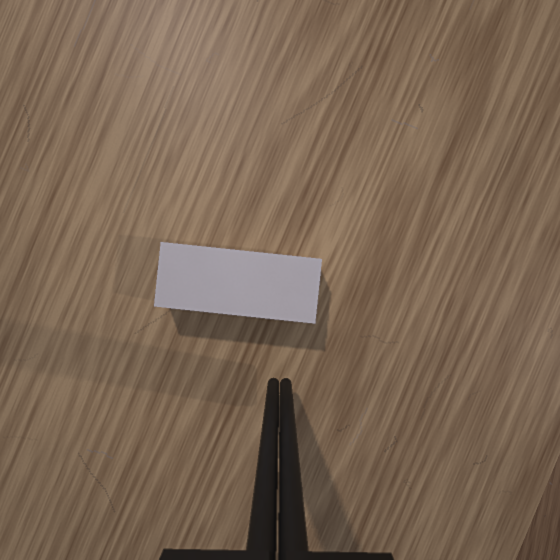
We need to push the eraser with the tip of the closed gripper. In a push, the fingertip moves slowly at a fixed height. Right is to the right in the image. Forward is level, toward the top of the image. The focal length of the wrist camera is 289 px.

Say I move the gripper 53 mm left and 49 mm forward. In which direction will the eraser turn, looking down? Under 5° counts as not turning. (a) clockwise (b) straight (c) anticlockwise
a
